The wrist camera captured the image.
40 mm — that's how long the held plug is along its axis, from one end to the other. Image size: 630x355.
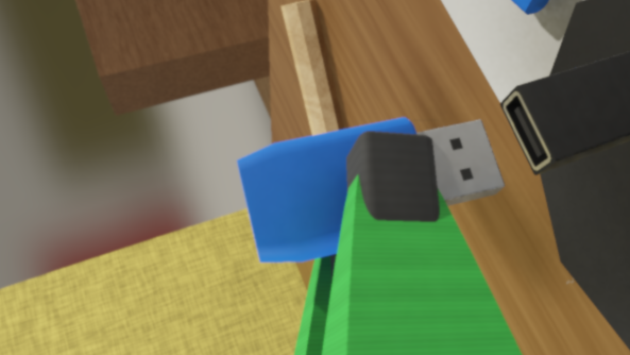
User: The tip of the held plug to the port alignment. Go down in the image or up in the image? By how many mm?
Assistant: up, 2.1 mm

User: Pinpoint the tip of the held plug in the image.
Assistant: (489, 156)

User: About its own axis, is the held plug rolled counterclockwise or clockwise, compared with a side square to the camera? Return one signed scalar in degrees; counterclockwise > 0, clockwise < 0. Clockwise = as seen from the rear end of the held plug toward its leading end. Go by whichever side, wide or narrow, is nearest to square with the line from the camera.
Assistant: +16

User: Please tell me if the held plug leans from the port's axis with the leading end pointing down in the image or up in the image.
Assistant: down

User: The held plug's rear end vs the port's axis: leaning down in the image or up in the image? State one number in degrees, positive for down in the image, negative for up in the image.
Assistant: -6

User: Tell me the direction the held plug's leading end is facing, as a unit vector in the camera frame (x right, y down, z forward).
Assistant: [0.95, -0.22, 0.22]

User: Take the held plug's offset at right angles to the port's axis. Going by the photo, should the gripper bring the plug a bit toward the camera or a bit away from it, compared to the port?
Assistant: A bit away from the camera, 3.8 mm.

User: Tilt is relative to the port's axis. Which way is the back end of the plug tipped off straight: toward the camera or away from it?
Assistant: The back end is tipped away from the camera.

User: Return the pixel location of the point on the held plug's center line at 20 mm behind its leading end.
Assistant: (374, 182)

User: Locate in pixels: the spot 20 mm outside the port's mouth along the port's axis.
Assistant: (428, 164)

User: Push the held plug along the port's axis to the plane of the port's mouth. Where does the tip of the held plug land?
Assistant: (542, 138)
